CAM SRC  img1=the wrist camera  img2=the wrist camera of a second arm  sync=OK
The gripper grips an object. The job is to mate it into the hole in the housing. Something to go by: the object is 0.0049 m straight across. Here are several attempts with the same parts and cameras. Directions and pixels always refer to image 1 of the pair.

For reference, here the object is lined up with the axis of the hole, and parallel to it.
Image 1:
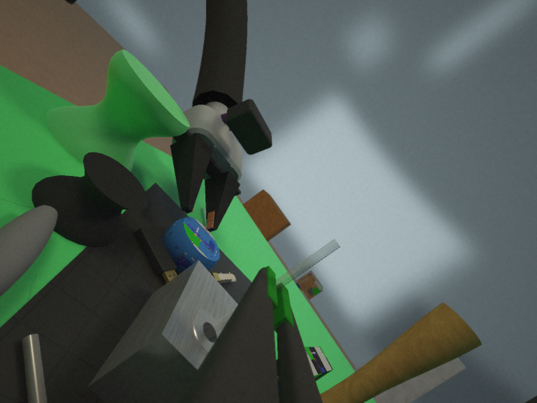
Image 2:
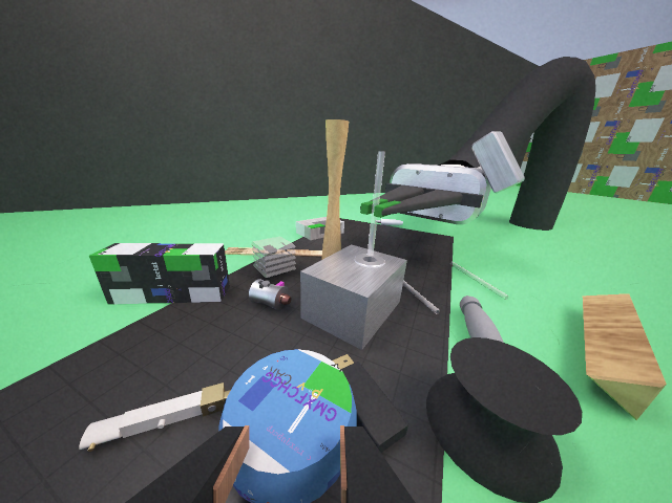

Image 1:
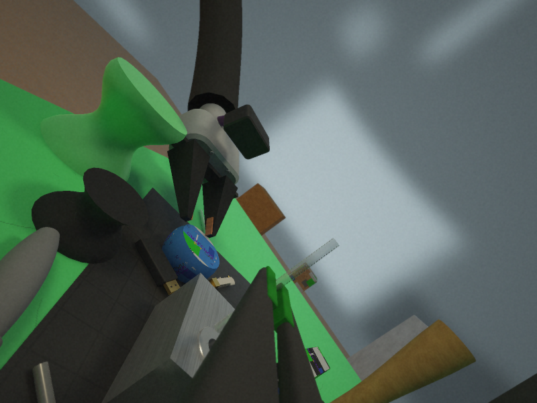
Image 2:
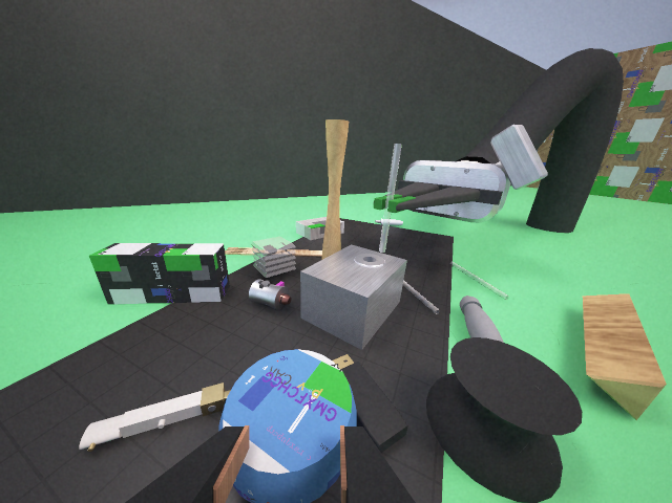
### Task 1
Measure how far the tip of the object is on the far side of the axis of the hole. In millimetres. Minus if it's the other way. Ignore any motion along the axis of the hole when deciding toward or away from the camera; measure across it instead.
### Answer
-6
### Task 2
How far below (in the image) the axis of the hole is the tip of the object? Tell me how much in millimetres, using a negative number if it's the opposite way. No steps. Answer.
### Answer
-8
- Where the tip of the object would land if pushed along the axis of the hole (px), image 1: (203, 338)

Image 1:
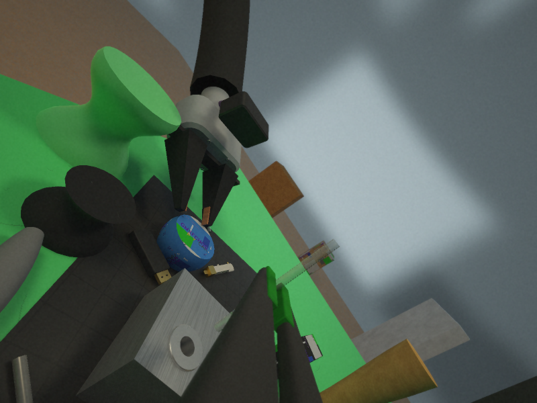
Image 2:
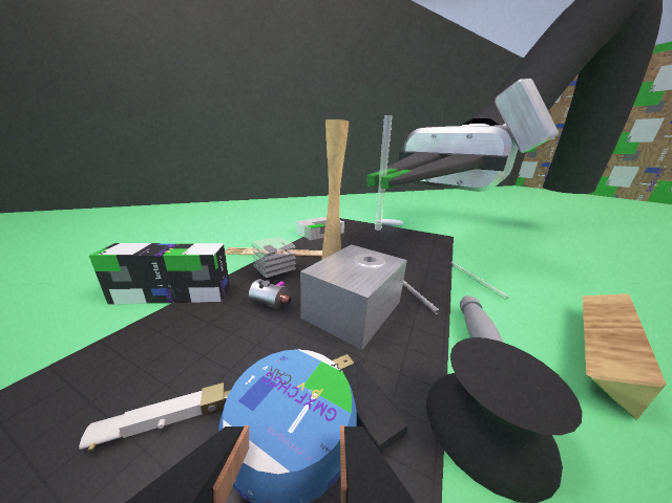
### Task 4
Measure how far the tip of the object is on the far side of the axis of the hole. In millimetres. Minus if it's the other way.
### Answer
-4
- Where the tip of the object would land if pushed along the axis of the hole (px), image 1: (182, 348)

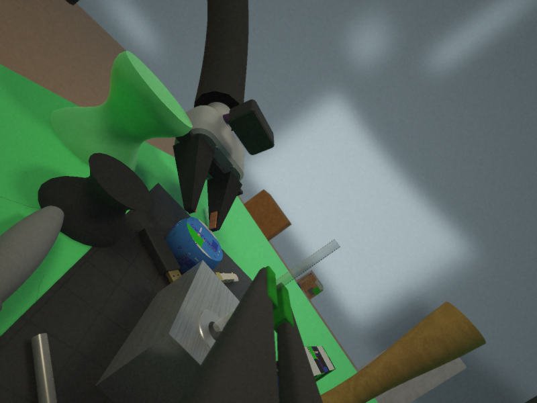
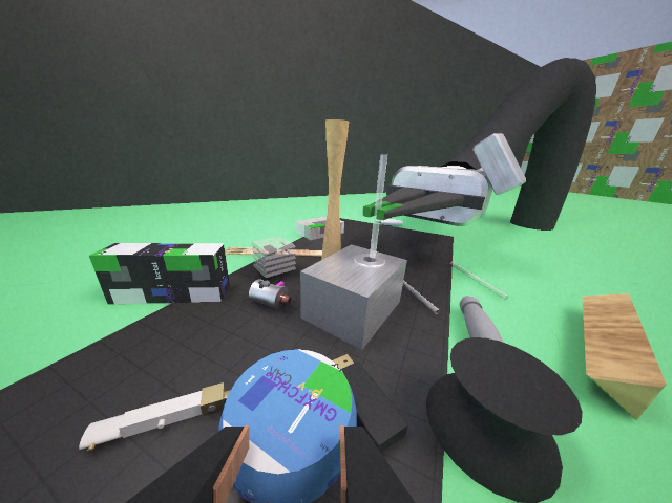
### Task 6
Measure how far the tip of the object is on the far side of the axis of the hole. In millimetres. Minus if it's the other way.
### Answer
-2
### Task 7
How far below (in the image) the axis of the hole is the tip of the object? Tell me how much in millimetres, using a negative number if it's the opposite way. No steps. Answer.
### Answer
-1
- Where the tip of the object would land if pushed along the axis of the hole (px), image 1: (212, 330)

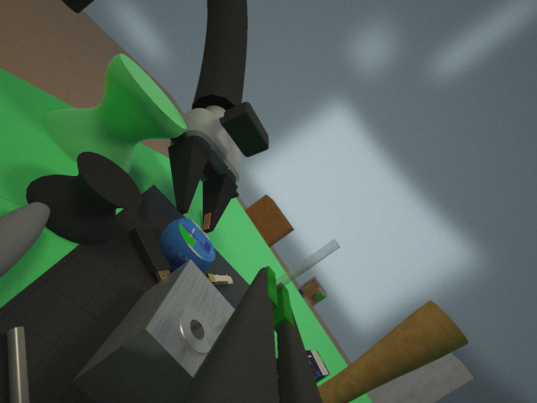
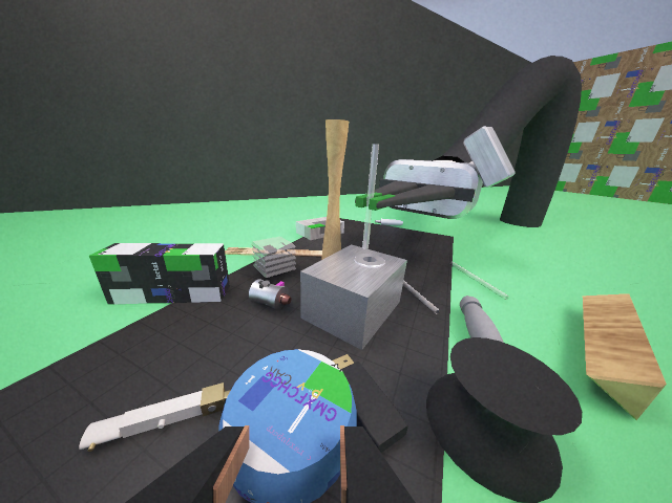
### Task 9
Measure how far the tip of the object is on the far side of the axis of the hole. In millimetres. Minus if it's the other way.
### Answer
+2
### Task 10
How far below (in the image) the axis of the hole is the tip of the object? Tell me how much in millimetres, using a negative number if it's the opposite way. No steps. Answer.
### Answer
+5
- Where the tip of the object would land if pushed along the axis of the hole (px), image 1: (203, 336)
